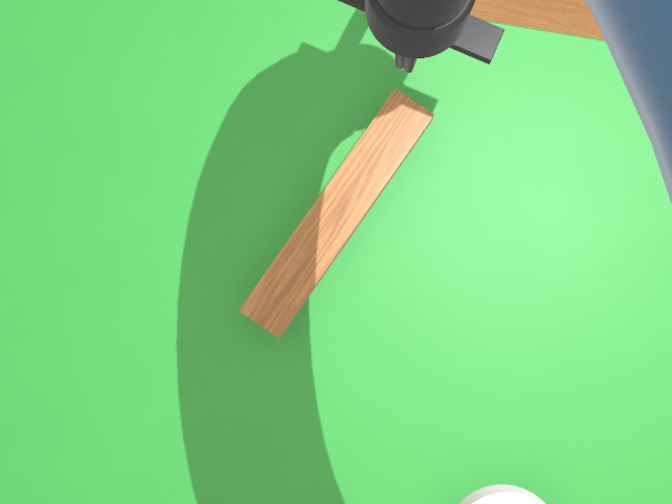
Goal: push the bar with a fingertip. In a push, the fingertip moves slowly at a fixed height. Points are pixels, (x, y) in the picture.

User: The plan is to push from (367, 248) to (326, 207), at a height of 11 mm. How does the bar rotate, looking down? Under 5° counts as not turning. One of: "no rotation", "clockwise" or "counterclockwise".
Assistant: clockwise
